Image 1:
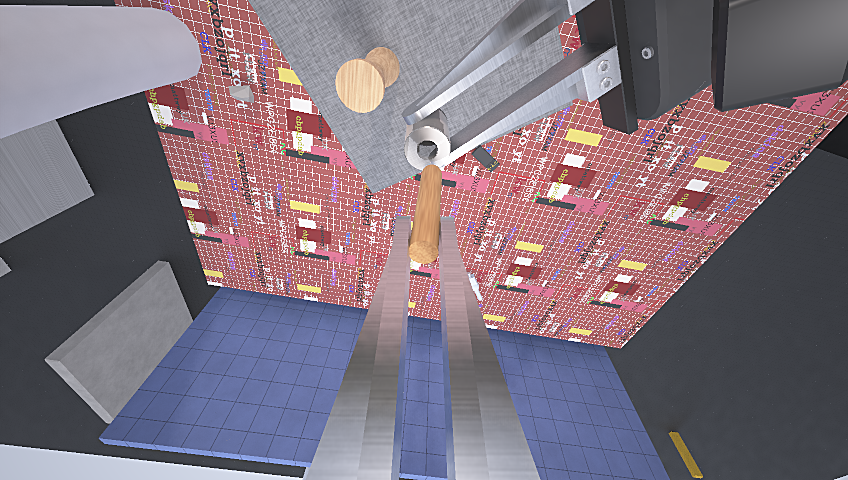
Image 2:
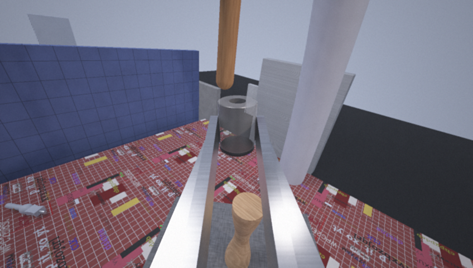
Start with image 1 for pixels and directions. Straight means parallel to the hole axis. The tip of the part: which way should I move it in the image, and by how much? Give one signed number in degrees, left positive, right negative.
3°
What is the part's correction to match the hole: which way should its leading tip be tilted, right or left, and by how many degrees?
Left, 3 degrees
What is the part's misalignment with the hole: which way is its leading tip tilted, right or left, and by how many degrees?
Right, 3 degrees
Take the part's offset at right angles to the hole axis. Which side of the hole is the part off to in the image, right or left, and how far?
Right, 2 mm
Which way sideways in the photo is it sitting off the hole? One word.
right
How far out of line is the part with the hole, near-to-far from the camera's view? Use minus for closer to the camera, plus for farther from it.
+7 mm
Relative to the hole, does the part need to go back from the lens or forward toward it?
Forward toward the lens, 7 mm.
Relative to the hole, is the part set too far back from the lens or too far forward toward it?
Too far back from the lens, 7 mm.
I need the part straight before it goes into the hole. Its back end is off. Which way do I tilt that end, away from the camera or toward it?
Away from the camera.
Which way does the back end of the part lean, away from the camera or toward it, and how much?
Toward the camera, 4 degrees.
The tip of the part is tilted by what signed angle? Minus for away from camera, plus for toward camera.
-4°
